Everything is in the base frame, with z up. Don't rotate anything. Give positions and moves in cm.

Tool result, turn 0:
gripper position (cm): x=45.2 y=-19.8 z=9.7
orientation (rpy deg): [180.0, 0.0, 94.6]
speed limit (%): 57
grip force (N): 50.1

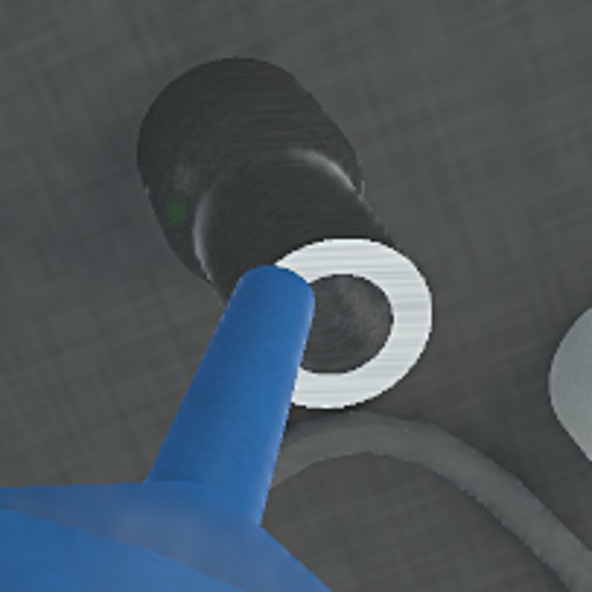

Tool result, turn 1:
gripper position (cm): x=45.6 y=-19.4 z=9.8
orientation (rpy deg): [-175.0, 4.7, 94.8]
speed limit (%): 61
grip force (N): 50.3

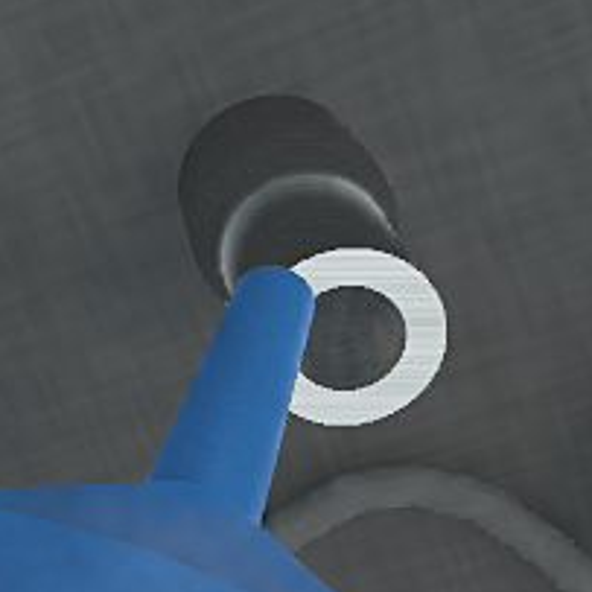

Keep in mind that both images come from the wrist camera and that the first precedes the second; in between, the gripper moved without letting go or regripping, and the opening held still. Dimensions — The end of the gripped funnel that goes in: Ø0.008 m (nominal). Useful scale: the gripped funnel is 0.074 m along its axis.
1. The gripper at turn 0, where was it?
x=45.2 y=-19.8 z=9.7
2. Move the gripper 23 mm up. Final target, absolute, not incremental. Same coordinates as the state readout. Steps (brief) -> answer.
Now at x=45.6 y=-19.4 z=9.8
Move by x=0.0 y=0.0 z=2.3
x: 45.6 + 0.0 = 45.6
y: -19.4 + 0.0 = -19.4
z: 9.8 + 2.3 = 12.1
Final answer: x=45.6 y=-19.4 z=12.1
